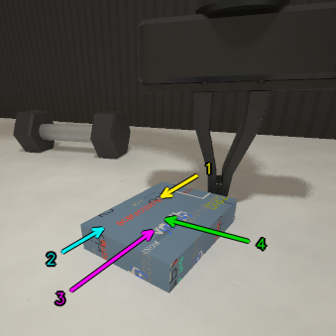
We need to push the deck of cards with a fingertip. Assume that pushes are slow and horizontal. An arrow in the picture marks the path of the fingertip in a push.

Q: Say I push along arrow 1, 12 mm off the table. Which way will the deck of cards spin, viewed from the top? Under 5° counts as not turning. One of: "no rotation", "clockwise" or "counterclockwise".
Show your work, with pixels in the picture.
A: The push goes from (196, 175) to (162, 196).
In the picture, it goes mostly left.
The center of mass is at (164, 222).
The push's line passes above the center of mass.
Pushing left, above the center of mass, turns it counterclockwise.
Answer: counterclockwise
